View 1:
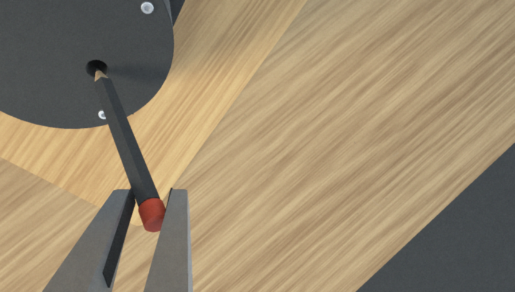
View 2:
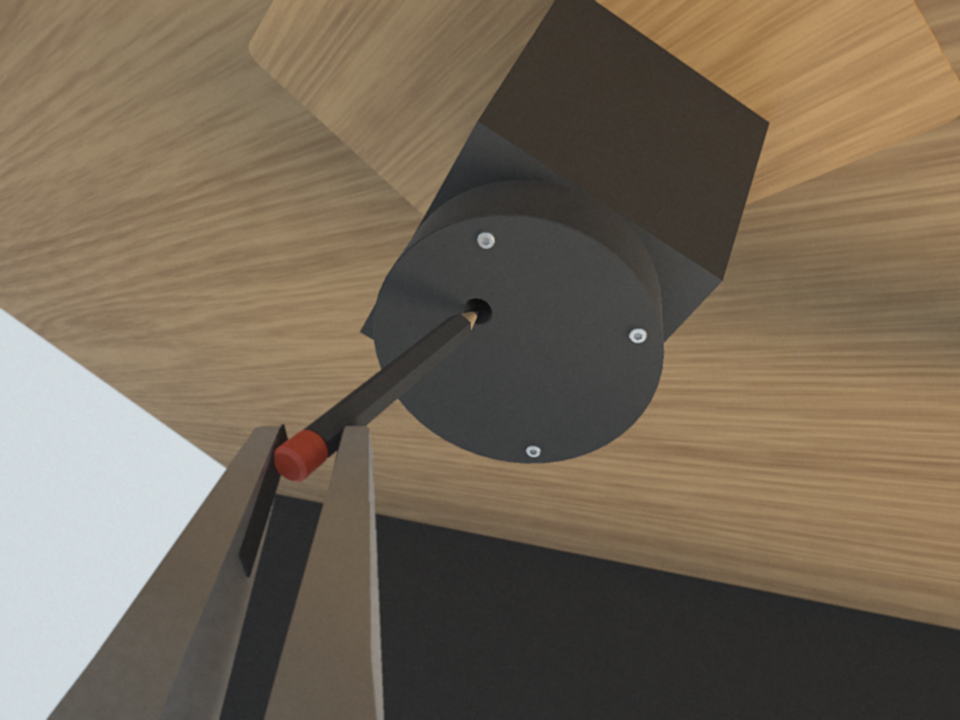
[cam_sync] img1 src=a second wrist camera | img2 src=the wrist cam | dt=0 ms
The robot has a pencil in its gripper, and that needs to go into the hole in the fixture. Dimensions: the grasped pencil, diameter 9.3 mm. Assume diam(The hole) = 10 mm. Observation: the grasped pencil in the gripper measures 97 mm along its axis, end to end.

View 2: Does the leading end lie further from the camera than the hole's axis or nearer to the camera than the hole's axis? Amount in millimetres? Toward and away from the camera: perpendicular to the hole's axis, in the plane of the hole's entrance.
0.1 mm further
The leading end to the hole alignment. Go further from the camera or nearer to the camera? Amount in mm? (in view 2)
0.1 mm nearer
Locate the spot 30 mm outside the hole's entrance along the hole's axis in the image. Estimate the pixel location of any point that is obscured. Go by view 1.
(92, 106)
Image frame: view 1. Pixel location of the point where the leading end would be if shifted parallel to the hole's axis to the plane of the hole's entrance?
(97, 68)
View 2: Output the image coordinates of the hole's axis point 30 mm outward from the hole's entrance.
(457, 359)
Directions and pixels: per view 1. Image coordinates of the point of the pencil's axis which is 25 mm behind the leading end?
(109, 100)
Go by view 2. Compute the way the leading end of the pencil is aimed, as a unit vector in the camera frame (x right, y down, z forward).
[0.44, -0.42, 0.80]
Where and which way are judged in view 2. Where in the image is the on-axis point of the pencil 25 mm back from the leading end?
(441, 341)
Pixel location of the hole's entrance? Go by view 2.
(477, 311)
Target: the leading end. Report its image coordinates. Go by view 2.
(477, 312)
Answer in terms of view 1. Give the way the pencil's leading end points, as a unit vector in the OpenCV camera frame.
[-0.44, -0.67, 0.59]
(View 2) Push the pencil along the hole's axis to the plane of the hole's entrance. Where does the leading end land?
(477, 312)
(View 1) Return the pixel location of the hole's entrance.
(97, 69)
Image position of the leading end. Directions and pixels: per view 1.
(97, 69)
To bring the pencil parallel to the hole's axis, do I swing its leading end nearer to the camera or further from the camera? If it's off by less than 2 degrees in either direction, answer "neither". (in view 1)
neither
